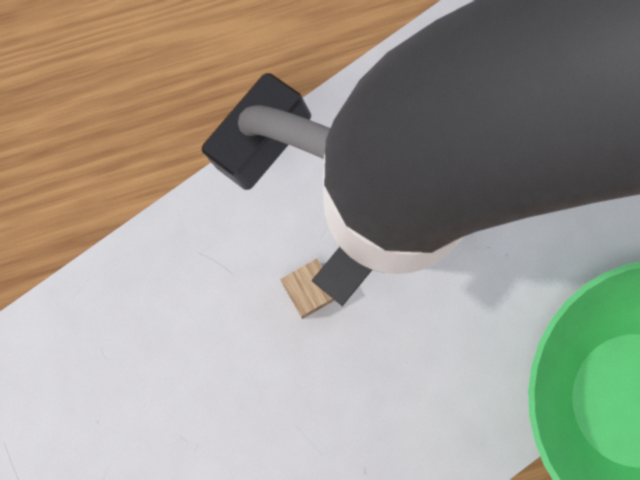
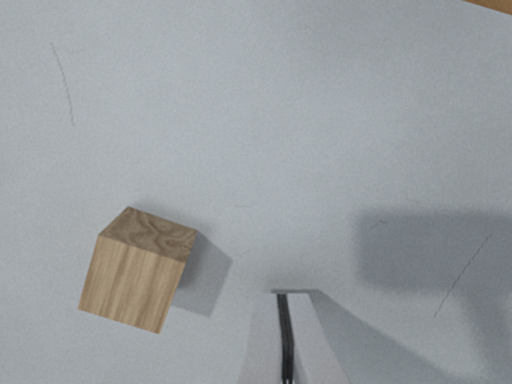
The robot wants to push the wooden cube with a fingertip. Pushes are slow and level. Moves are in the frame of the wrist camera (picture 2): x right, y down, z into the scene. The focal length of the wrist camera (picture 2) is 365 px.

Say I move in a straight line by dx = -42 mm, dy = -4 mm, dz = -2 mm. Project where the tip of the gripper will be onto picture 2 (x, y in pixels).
(159, 301)

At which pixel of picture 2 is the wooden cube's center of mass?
(142, 266)

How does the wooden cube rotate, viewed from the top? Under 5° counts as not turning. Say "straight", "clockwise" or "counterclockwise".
clockwise

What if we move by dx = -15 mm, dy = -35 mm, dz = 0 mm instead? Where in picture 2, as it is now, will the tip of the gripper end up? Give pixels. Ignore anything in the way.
(238, 209)

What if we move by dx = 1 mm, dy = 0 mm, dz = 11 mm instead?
(281, 302)
